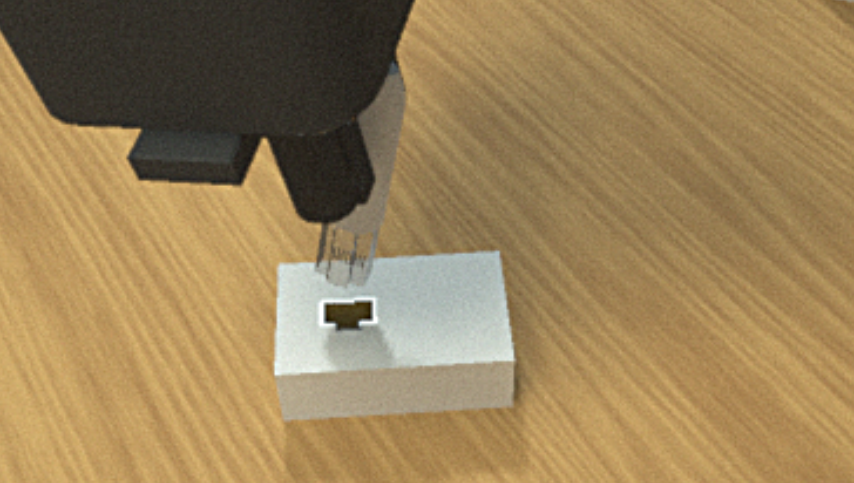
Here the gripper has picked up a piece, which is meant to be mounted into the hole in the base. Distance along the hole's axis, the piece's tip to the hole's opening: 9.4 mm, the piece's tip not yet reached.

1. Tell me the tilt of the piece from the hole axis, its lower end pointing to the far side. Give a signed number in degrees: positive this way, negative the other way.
-7
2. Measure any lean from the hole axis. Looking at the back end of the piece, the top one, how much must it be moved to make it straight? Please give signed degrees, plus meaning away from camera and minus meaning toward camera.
-7°
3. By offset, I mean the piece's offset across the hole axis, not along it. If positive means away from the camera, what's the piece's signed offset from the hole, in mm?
+3.2 mm
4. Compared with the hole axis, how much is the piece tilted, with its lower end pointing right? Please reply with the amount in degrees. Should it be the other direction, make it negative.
-13
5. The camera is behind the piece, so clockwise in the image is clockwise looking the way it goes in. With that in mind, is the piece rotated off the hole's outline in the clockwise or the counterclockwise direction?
It's rotated off in the clockwise direction.
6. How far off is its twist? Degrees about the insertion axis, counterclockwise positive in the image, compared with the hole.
-18
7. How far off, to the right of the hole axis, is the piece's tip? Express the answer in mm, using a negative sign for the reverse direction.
-0.1
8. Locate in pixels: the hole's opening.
(348, 311)
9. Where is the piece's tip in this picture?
(343, 272)
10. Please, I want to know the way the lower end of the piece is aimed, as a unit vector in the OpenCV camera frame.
[-0.18, 0.73, 0.65]
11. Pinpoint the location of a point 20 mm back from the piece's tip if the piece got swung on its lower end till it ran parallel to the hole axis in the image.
(335, 205)
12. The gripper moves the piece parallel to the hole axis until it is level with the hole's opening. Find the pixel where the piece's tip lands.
(346, 302)
